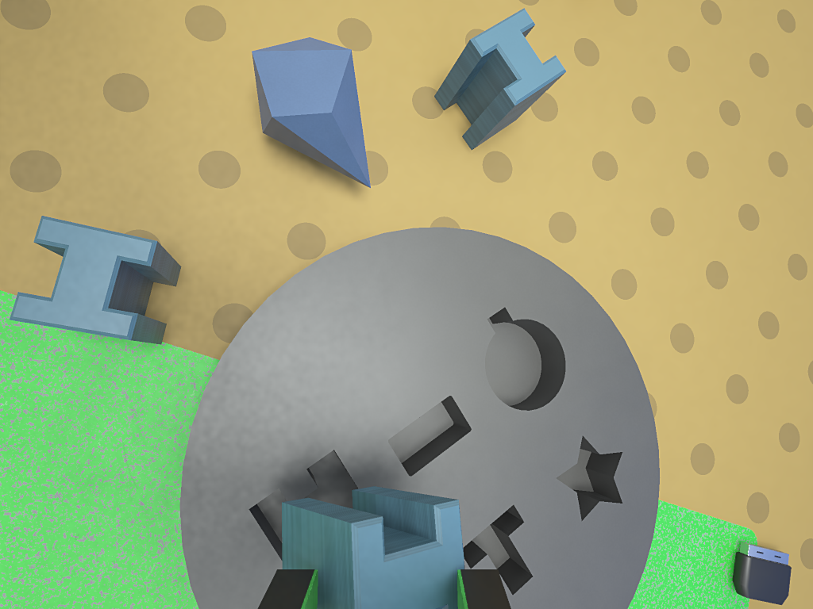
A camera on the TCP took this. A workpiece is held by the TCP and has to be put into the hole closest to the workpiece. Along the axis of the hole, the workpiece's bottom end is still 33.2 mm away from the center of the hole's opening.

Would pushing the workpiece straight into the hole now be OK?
No. Swing the workpiece's back end 20 degrees left, pivoting on its leading end. Twist it 32 degrees counterclockwise, as seen from its back end. Then guide it straight in.

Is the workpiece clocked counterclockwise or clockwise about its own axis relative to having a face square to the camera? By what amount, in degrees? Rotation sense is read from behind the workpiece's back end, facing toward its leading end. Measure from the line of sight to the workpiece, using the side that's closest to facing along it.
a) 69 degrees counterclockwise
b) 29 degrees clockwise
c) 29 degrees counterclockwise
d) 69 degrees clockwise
c

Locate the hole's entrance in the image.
(318, 518)

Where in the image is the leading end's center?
(330, 548)

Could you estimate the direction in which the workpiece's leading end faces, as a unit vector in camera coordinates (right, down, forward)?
[-0.57, 0.22, 0.79]

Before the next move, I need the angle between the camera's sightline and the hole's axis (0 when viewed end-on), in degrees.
19

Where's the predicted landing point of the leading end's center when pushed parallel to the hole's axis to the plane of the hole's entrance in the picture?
(320, 516)

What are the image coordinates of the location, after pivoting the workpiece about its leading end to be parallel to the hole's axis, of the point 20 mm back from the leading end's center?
(339, 573)
